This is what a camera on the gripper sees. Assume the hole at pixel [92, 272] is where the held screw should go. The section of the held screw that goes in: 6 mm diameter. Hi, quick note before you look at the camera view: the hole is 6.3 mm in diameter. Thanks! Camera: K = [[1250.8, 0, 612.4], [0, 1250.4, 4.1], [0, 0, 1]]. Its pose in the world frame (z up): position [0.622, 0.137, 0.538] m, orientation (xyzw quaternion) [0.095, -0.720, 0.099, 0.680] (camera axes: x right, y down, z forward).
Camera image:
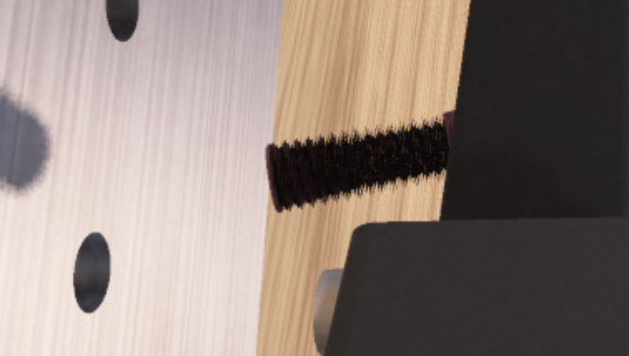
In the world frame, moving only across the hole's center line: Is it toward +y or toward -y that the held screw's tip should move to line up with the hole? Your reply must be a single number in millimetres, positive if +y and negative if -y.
7.8
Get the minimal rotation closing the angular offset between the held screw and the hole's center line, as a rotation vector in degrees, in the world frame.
[-12, 10, 0]
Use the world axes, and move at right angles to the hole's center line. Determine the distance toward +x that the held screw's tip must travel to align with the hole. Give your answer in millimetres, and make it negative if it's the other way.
3.8
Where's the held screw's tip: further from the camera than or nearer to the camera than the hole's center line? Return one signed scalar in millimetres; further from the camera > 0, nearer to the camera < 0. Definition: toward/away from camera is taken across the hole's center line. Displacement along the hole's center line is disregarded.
4.6
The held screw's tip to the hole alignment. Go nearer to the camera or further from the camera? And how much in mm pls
4.6 mm nearer
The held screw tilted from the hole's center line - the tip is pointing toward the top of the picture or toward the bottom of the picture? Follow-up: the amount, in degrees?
11 deg down
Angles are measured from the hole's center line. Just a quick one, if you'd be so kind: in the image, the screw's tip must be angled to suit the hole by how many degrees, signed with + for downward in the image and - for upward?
-11°
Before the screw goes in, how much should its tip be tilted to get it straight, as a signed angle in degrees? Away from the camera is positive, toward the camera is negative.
+11°
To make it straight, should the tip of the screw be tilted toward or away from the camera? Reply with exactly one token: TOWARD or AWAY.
AWAY
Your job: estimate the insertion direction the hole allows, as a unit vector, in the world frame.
[0.00, 0.00, -1.00]
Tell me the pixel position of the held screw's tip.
(272,178)
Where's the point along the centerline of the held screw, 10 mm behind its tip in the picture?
(393,156)
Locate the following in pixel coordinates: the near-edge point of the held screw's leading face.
(267,176)
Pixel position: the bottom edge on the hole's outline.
(90,313)
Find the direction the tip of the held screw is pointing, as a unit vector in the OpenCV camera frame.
[-0.97, 0.16, -0.17]
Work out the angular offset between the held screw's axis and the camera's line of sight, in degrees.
84
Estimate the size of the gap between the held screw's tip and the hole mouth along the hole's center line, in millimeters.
12.5
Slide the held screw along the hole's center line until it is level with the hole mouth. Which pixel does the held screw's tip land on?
(124,179)
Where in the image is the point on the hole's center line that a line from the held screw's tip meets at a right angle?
(248,272)
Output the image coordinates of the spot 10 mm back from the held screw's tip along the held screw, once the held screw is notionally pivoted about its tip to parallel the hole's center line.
(391,178)
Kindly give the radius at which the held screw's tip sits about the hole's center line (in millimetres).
8.7
